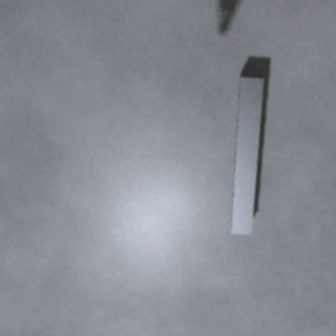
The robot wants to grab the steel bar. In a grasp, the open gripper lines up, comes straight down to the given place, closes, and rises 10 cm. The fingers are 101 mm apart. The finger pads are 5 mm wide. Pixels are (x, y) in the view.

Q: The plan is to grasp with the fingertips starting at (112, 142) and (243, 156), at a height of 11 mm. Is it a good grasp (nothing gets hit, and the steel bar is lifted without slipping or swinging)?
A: No
